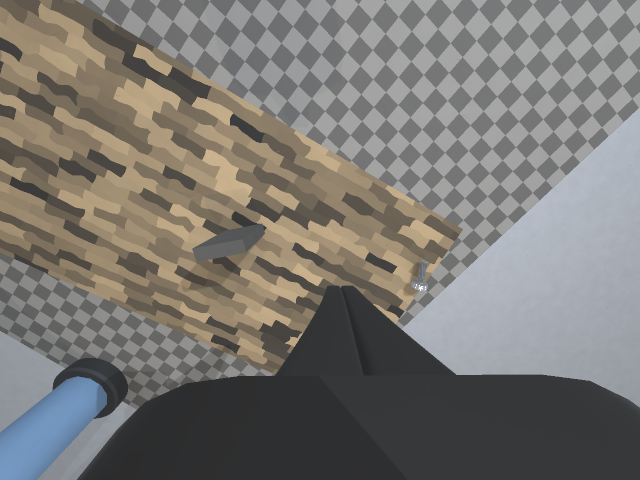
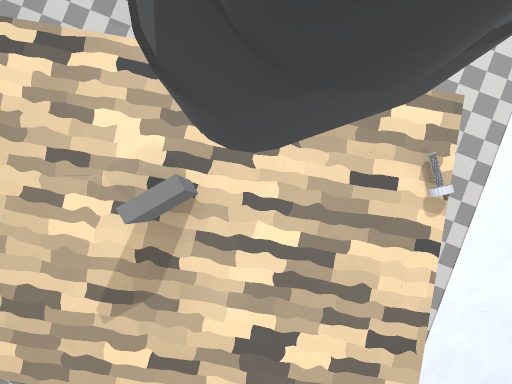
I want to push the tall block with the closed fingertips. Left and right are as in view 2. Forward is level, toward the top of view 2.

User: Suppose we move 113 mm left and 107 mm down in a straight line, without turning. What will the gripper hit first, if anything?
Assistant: Nothing
